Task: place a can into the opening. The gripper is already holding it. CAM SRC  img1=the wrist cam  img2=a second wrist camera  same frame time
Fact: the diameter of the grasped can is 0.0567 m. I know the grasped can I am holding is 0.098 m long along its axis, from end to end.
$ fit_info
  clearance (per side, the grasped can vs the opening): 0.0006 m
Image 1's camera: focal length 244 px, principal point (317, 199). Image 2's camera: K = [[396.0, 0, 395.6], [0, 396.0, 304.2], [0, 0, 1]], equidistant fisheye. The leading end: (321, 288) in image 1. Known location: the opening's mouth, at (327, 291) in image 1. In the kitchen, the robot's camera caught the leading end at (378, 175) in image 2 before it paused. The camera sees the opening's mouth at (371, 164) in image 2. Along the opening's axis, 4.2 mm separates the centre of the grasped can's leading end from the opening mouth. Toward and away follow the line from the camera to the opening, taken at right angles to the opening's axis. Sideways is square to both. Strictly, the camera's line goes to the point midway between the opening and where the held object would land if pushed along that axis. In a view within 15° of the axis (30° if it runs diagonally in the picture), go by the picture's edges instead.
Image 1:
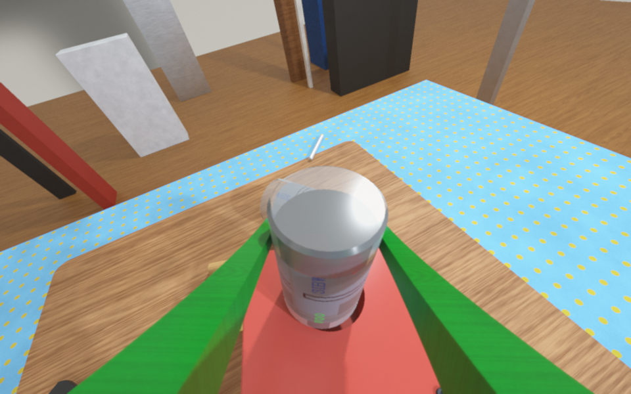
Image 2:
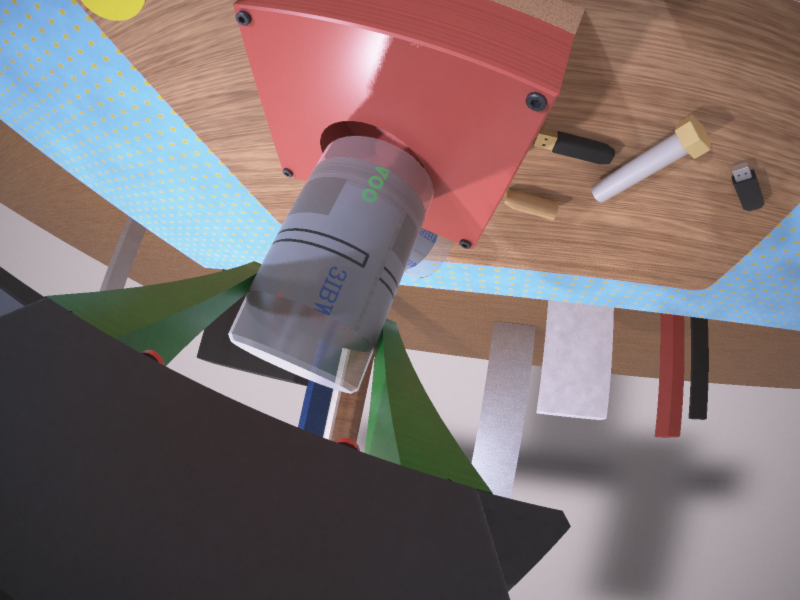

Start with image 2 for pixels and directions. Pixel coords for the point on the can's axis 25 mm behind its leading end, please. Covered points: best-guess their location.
(358, 216)
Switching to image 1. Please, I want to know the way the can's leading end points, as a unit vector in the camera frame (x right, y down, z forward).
[-0.02, 0.68, 0.73]
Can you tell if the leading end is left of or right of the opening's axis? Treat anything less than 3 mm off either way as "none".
left
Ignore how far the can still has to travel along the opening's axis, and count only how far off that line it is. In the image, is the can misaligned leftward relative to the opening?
Yes
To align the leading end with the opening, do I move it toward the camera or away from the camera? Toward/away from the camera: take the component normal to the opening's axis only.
away
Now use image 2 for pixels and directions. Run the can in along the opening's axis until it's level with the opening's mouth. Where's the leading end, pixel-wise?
(382, 168)
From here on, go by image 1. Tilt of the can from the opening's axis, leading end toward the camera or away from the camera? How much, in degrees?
3 deg away
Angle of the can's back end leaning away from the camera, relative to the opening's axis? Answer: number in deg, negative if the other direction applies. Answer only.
-3
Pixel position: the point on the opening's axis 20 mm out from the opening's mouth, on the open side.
(330, 278)
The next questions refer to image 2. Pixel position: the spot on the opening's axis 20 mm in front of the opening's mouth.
(353, 195)
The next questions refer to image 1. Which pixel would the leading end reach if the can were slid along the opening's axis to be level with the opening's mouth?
(320, 291)
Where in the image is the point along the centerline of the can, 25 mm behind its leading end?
(322, 273)
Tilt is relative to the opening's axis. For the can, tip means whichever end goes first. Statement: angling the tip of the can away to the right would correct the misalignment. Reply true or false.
false
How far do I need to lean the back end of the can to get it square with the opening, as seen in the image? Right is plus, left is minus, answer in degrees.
3°
